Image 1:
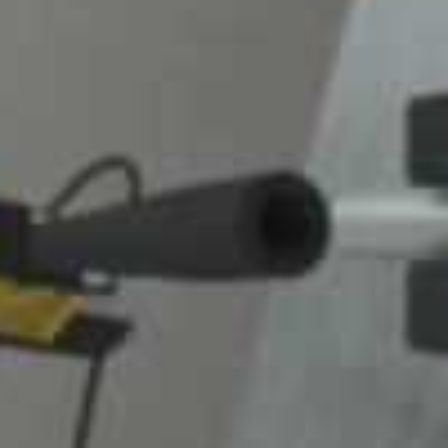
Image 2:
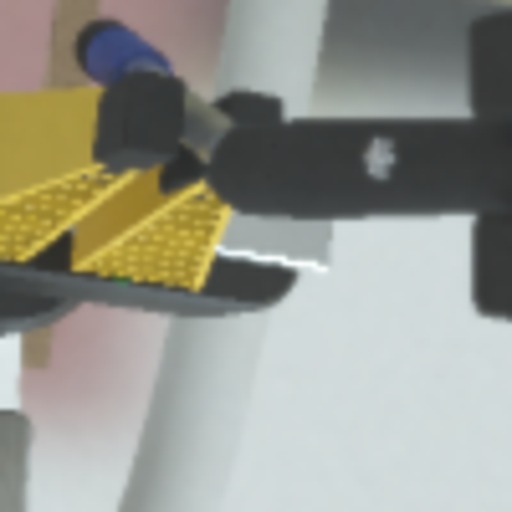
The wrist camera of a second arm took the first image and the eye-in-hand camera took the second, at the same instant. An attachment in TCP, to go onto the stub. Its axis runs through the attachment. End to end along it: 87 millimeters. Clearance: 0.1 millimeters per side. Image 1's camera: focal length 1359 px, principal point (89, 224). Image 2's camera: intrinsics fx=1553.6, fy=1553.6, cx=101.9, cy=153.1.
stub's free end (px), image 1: (353, 223)
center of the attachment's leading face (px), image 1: (285, 225)
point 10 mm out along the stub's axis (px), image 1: (286, 223)
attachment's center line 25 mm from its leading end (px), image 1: (187, 233)
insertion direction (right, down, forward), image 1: [0.59, 0.00, -0.80]
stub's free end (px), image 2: (231, 151)
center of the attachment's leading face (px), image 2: (253, 169)
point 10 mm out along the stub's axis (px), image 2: (253, 169)
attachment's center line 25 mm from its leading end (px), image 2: (321, 168)
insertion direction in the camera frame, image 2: [-0.22, -0.24, 0.94]
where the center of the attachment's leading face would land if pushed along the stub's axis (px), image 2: (230, 151)
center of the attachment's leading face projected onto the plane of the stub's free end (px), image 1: (353, 225)
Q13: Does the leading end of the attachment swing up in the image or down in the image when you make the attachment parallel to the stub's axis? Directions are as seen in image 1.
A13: down
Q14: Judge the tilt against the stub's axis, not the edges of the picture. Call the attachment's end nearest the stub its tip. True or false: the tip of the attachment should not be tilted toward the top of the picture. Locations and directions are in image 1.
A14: True
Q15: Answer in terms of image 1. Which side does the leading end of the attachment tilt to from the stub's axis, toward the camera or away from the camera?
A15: toward
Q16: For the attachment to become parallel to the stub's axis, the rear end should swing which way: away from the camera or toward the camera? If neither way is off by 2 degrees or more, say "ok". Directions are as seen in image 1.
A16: toward
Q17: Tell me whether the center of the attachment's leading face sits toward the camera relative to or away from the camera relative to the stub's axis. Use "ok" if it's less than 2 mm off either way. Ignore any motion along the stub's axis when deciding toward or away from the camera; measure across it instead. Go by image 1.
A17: ok
